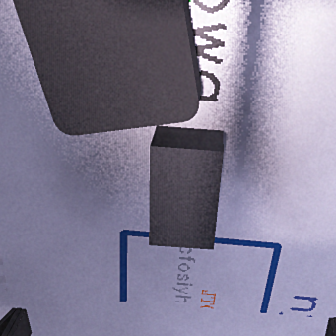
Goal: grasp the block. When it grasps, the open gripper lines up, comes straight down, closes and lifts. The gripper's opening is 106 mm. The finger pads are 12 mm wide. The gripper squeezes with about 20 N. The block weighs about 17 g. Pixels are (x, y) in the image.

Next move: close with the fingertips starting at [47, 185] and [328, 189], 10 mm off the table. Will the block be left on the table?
No.
